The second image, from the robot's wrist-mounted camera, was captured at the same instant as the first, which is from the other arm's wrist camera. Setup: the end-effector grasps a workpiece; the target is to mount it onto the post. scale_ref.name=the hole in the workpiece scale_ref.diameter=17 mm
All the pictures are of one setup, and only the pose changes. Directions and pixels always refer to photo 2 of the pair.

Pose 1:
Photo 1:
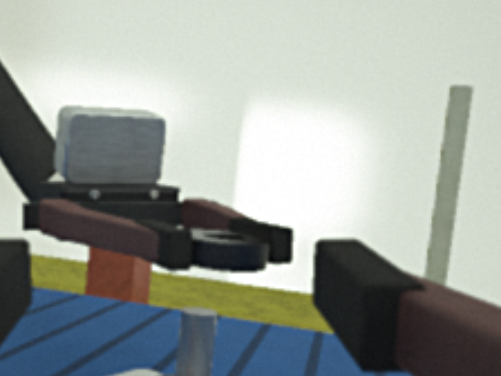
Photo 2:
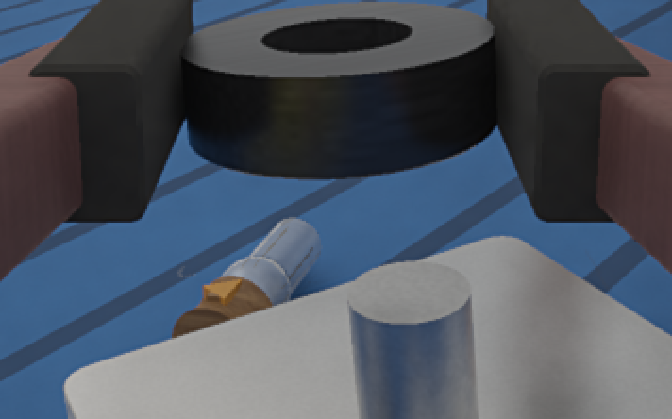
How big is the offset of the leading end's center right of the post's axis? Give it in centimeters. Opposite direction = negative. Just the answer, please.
-0.59
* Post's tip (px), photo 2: (408, 291)

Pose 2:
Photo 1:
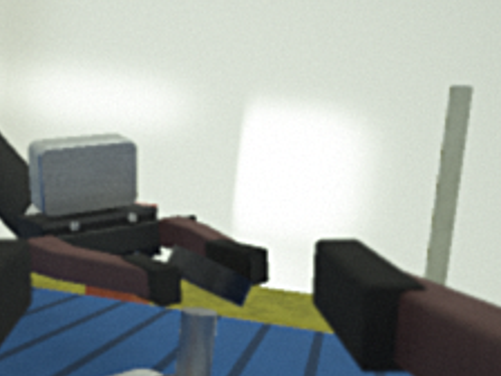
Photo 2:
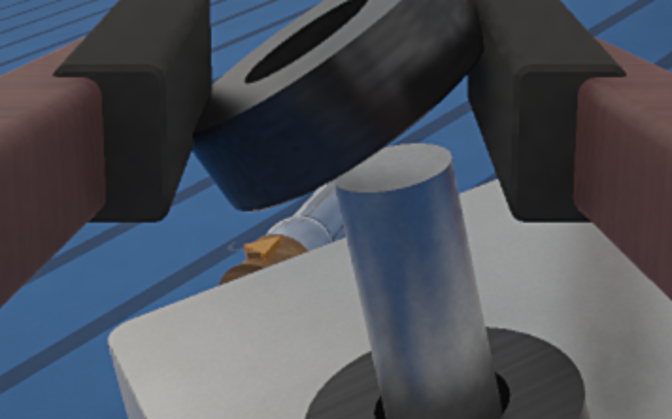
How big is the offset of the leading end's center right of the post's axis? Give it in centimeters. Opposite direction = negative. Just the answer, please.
-0.25
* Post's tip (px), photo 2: (392, 166)
